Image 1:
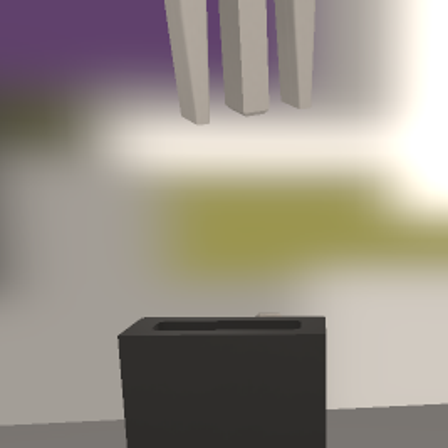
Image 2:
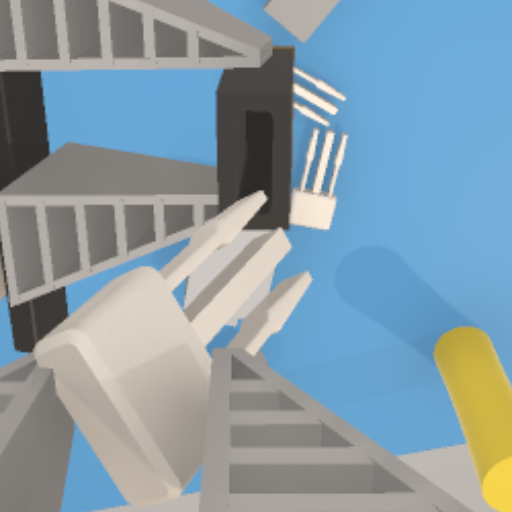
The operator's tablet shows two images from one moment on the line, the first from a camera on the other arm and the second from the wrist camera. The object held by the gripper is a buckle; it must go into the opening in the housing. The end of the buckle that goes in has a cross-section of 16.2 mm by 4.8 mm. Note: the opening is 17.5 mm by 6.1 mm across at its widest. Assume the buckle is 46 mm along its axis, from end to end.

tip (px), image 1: [247, 111]
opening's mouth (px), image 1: [227, 325]
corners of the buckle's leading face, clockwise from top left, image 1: [180, 115], [291, 99], [311, 107], [197, 125]
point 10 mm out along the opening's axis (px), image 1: [224, 239]
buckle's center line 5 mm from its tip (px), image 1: [244, 64]
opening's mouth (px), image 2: [253, 164]
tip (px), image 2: [274, 241]
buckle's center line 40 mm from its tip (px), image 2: [131, 395]
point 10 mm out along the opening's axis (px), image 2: [250, 186]
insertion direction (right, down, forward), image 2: [0.09, -0.46, 0.88]
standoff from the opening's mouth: 24.1 mm
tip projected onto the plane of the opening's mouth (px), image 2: [279, 180]
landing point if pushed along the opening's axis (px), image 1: [253, 319]
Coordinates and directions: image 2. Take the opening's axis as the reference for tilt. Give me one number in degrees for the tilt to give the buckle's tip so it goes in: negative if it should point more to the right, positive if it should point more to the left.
+19°
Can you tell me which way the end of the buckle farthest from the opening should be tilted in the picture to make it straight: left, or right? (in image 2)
Right
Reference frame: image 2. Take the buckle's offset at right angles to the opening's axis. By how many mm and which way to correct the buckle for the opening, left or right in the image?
4.4 mm left
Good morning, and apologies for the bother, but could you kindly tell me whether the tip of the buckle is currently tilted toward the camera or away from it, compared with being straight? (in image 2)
Toward
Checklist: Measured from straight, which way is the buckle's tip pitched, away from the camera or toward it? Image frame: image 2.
The tip is pitched 3° toward the camera.
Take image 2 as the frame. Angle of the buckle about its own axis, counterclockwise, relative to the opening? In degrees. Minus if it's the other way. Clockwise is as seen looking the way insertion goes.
32
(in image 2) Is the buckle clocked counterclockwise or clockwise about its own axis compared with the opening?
counterclockwise
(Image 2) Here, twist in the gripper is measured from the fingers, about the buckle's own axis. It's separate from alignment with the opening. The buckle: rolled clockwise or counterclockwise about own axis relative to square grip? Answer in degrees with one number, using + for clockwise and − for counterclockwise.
-32
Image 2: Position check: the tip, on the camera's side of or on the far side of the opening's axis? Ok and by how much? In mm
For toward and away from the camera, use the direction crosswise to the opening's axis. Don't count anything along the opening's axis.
far side, 2.2 mm
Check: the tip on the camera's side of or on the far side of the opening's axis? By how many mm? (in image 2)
far side, 2.2 mm
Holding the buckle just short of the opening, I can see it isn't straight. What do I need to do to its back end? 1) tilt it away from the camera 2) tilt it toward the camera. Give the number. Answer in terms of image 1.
1
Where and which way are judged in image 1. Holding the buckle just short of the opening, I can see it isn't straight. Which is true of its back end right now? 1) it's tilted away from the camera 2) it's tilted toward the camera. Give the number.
2
